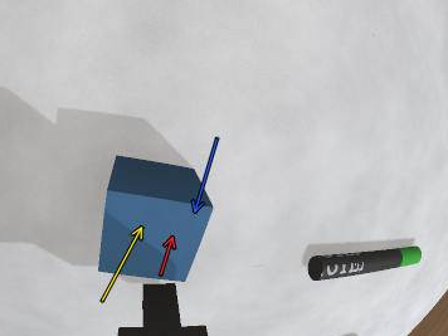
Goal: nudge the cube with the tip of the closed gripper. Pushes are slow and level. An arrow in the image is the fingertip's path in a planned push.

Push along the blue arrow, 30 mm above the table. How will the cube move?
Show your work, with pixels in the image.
The push goes from [217, 138] to [194, 211].
In the image, it goes mostly down.
The center of mass is at [149, 216]. Projected to the push's height, it's at [150, 234].
The push's line passes right of the center of mass.
Pushing down, right of the center of mass, turns it clockwise.
Answer: It slides, and turns clockwise by about 15° (seen from above).
